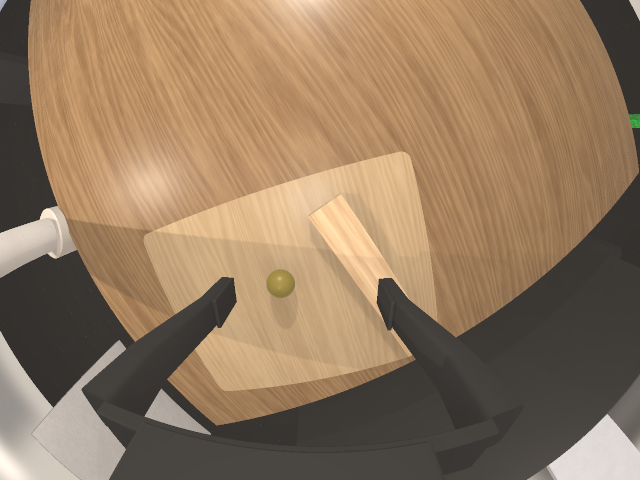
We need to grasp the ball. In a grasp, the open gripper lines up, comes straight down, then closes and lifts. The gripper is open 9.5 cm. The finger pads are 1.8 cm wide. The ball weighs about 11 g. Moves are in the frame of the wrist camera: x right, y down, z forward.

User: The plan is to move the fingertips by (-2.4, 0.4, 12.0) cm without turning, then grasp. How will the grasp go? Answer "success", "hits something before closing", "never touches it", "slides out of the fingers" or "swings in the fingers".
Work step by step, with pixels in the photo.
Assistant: Open fingertips: (249, 273) and (332, 273)
Their height above the table: 1.4 cm
Way in: clear.
The fingers overlap it by 1.9 cm from their tips.
Width at the pads: 3.1 cm
Once gripped, the pads press on it about 10° from head-on.
Weight: about 11 g
Center of mass: (280, 283), 0.9 cm horizontally from the middle of where it's gripped
The pads can hold that.
Answer: success

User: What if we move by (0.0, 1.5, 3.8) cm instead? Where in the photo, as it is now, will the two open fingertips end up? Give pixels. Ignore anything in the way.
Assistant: (250, 298) and (366, 299)

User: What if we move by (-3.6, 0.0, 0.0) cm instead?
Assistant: (189, 287) and (323, 291)

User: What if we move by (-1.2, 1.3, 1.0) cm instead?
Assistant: (224, 303) and (356, 306)

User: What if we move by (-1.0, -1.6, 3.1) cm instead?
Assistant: (235, 262) and (355, 262)

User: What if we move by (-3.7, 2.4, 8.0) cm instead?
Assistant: (227, 296) and (321, 299)

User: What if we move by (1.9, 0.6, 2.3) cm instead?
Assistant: (269, 292) and (394, 291)

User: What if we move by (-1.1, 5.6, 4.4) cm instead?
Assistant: (243, 341) and (351, 343)

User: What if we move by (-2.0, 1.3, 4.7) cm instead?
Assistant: (231, 293) and (341, 296)
